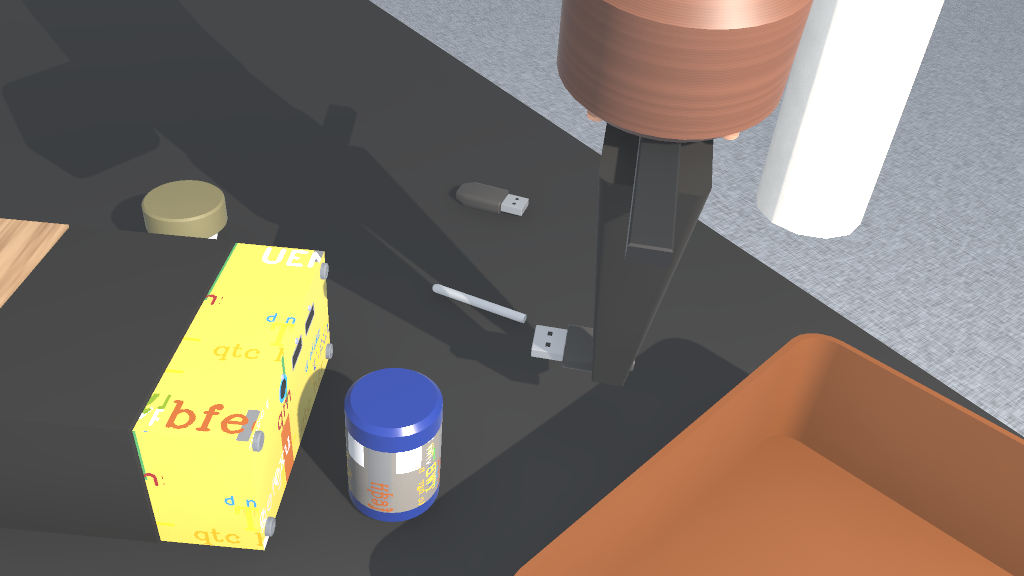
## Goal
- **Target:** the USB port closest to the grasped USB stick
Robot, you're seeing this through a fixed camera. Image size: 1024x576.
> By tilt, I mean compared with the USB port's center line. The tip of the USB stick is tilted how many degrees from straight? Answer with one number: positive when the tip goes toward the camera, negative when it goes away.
-4.9°
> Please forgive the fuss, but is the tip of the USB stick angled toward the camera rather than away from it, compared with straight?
No
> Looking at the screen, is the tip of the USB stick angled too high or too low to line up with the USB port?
Too high
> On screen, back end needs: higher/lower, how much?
Higher, 3.7°
